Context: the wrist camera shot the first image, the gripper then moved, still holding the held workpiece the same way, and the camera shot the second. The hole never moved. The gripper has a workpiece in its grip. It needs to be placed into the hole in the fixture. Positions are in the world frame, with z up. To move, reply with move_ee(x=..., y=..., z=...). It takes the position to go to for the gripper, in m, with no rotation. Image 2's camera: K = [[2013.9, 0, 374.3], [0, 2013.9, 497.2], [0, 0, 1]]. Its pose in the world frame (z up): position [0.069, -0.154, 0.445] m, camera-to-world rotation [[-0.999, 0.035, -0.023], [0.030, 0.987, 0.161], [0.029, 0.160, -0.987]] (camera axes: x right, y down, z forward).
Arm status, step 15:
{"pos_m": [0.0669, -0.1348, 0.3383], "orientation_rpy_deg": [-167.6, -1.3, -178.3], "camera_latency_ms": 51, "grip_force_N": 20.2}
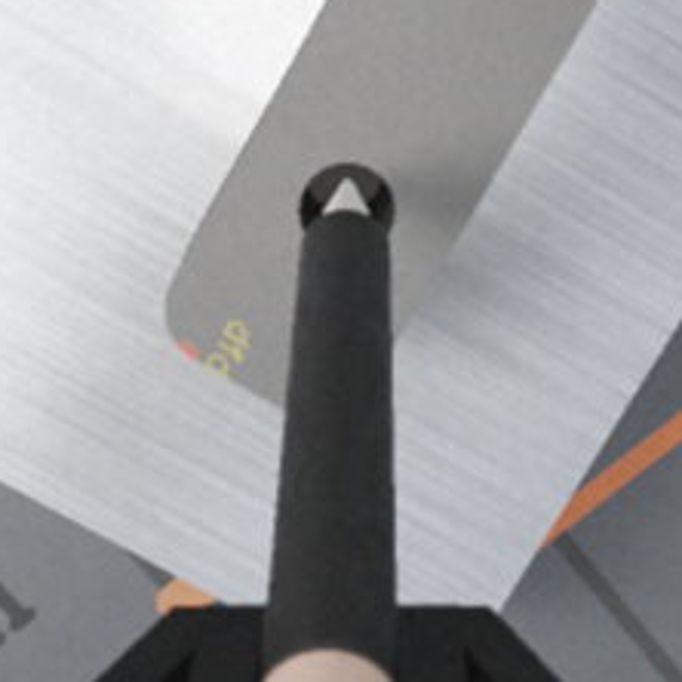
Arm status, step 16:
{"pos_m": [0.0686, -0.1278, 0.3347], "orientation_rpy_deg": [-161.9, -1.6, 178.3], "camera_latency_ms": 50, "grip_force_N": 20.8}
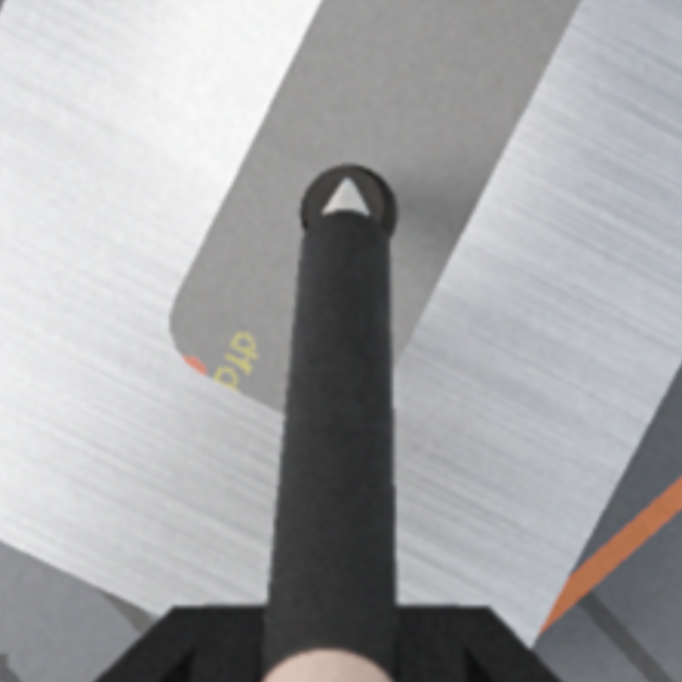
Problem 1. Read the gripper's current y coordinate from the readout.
-0.1278 m
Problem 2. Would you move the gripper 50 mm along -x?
move_ee(x=0.0186, y=-0.1278, z=0.3347)
